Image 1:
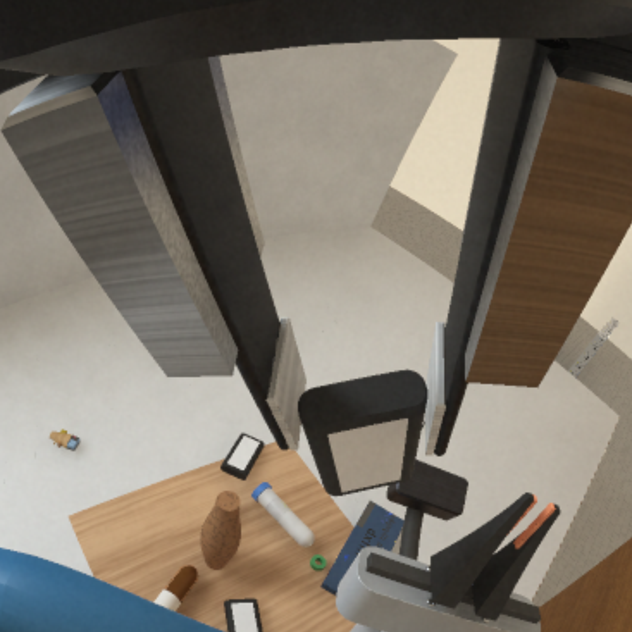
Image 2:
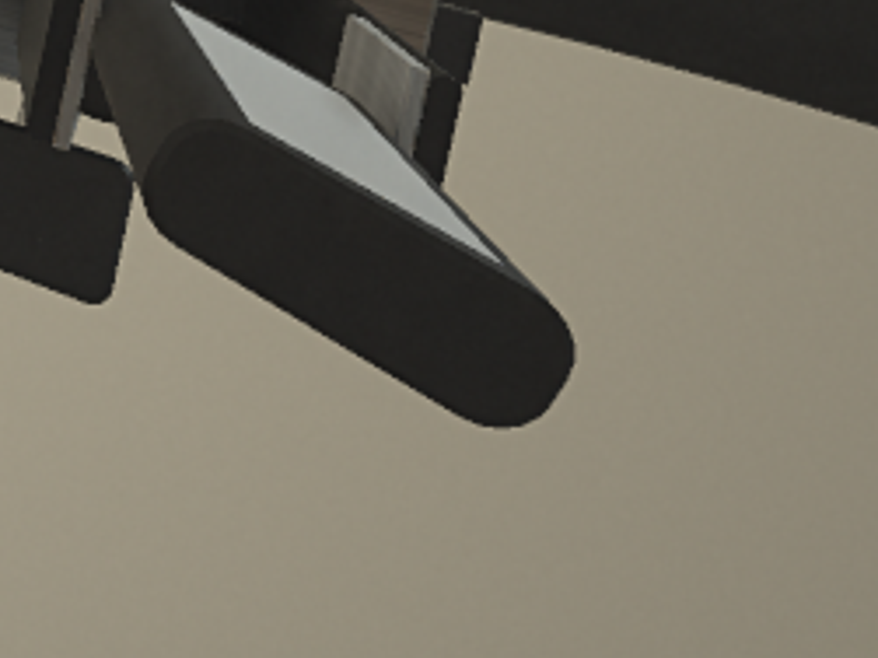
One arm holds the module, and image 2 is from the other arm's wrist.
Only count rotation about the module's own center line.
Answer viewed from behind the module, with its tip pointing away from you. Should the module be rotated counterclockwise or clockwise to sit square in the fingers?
clockwise
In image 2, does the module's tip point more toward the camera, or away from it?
toward
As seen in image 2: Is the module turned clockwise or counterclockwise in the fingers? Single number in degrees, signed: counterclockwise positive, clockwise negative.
-15
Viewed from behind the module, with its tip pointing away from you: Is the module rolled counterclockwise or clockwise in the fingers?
counterclockwise
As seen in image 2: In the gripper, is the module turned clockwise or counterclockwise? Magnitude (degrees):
15° clockwise
